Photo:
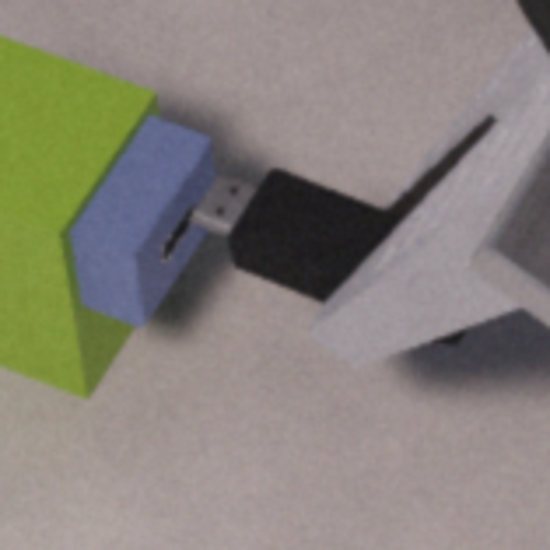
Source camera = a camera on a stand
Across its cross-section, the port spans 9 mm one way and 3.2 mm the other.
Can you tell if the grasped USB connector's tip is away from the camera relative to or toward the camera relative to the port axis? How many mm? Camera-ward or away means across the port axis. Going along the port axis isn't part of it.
toward, 9.7 mm

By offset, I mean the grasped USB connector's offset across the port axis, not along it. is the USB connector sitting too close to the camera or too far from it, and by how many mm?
too close to the camera, 9.7 mm

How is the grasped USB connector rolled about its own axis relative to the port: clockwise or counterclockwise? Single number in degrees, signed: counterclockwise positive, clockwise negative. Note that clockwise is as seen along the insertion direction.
4

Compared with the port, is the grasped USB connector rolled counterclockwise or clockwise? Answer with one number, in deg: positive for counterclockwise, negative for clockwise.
4

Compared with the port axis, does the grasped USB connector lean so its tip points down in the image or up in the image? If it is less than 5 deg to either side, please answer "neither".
neither

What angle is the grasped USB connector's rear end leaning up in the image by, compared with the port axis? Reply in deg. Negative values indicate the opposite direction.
-1

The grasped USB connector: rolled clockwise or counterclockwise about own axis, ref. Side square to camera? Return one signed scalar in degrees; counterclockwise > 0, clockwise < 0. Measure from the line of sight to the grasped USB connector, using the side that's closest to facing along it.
-29
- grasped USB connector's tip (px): [206, 197]
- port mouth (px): [178, 233]
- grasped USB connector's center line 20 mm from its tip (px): [339, 250]
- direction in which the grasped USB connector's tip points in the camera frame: [-0.89, -0.33, 0.32]
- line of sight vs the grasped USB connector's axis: 69 deg
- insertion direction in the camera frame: [-0.90, -0.31, 0.31]
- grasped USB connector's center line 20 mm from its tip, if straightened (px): [341, 247]
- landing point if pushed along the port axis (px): [169, 184]
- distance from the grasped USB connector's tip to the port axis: 11.3 mm
